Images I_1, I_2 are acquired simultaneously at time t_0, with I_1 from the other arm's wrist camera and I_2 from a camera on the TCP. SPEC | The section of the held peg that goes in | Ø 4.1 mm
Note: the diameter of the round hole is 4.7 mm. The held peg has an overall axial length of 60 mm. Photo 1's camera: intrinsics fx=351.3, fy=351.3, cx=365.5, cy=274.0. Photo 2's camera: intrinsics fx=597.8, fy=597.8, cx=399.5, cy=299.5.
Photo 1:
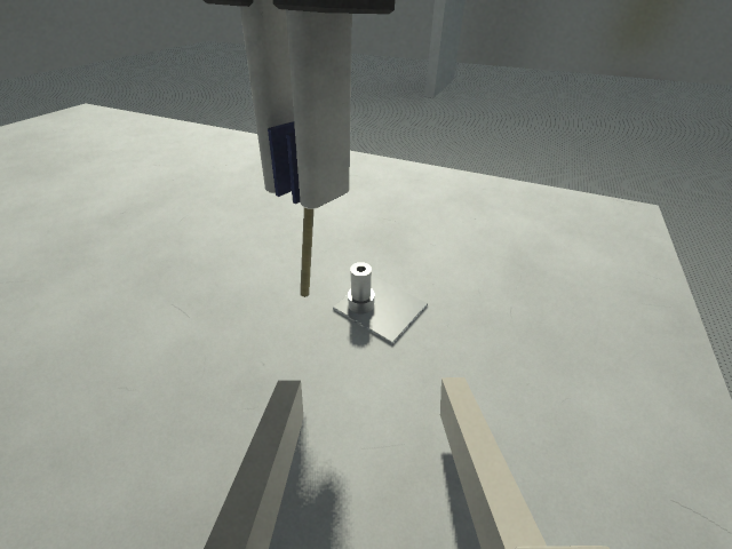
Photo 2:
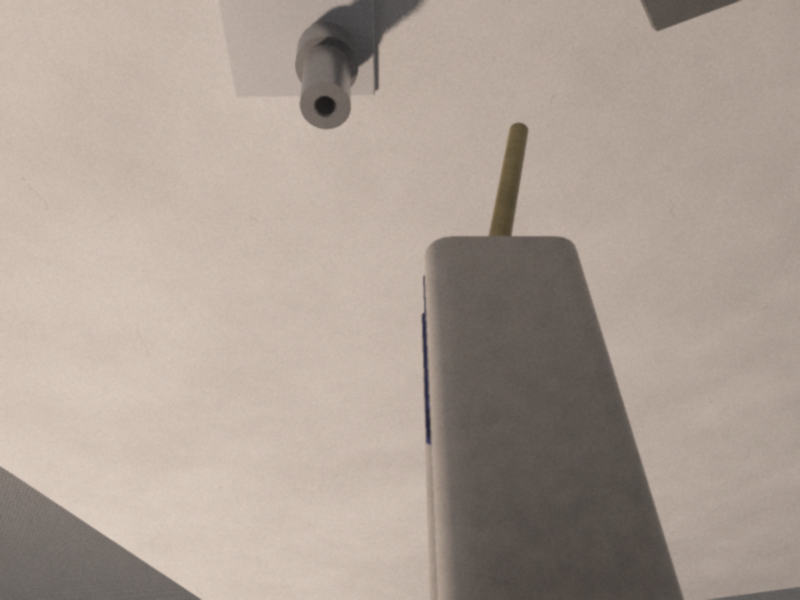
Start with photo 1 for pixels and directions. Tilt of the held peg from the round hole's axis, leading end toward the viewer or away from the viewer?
Toward
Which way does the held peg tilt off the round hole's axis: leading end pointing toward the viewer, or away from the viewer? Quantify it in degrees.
Toward, 15°
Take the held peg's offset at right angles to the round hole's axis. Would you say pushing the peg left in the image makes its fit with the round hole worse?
Yes
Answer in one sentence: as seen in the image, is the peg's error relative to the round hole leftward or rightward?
Its error is leftward.
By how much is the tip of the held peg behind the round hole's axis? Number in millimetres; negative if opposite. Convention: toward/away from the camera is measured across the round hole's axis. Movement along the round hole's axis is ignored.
-30
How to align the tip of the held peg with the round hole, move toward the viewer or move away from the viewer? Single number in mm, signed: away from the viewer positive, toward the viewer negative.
30
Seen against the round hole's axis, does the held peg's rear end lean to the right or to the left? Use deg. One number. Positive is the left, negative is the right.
-8
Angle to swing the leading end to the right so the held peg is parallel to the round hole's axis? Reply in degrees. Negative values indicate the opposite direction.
8
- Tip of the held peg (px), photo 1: (304, 295)
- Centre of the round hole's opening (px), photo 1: (361, 268)
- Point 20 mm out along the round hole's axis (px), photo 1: (360, 238)
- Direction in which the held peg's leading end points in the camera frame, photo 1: [-0.12, 0.90, 0.41]
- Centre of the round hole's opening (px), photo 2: (325, 106)
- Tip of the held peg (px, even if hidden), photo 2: (519, 129)
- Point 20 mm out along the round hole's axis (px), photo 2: (323, 156)
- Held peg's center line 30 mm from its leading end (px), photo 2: (502, 224)
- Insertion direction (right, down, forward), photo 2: [-0.07, -0.72, 0.69]
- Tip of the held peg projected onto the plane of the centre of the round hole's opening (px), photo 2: (508, 101)
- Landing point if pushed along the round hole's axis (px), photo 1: (307, 313)
